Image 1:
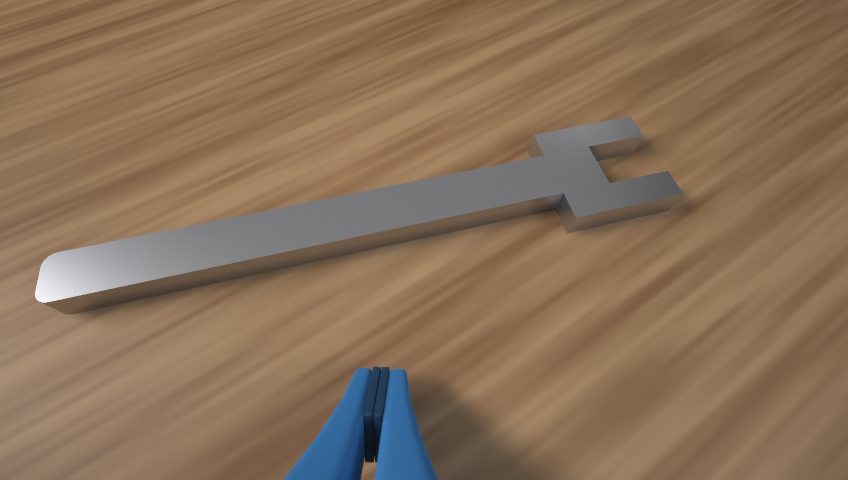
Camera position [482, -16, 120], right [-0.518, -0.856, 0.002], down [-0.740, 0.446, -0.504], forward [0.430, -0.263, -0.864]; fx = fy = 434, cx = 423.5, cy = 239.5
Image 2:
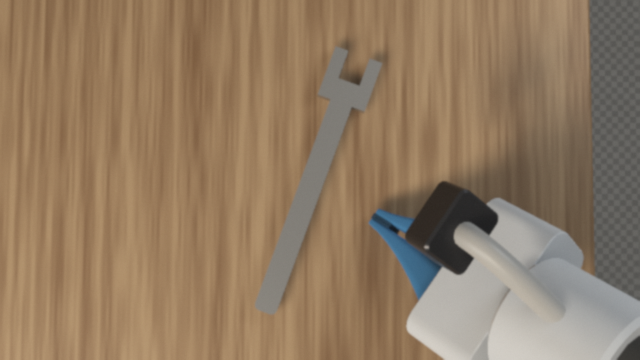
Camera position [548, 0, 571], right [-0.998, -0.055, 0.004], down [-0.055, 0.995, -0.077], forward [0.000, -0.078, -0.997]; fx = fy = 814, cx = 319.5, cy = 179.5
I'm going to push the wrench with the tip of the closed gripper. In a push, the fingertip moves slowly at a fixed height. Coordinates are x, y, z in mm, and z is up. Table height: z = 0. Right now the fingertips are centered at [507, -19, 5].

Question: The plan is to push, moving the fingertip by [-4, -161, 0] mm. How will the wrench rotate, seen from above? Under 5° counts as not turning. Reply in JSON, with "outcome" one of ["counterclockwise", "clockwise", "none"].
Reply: {"outcome": "none"}

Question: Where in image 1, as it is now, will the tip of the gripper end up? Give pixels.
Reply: [794, 150]
